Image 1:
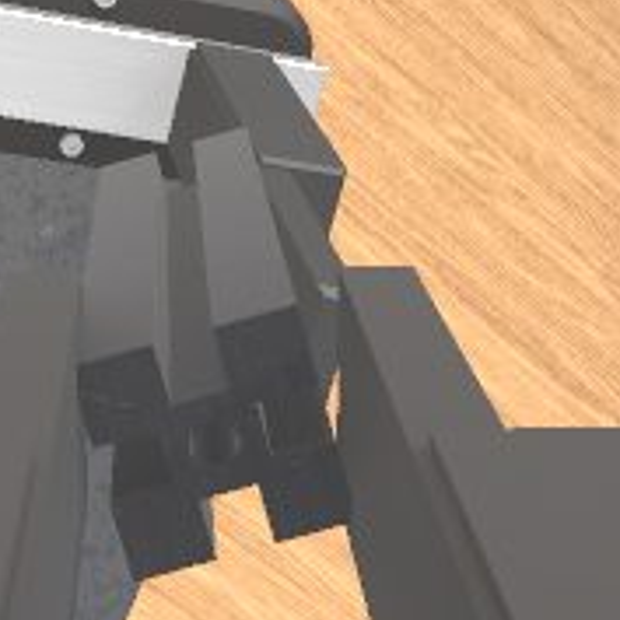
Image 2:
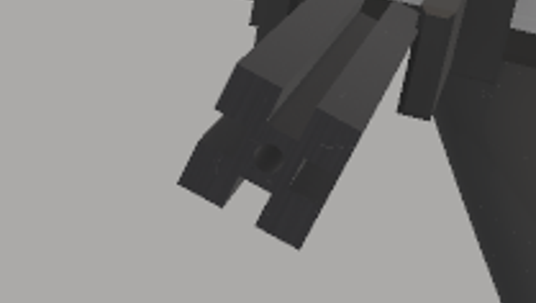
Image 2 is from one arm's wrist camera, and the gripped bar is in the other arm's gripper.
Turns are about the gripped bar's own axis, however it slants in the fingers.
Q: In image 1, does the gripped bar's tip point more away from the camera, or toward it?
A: Away

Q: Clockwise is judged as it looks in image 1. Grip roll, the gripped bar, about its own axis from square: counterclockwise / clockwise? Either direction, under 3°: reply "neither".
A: Counterclockwise

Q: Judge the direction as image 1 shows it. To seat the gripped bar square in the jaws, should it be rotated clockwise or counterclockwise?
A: Clockwise

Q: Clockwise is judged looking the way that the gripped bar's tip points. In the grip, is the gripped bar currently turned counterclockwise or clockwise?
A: Counterclockwise
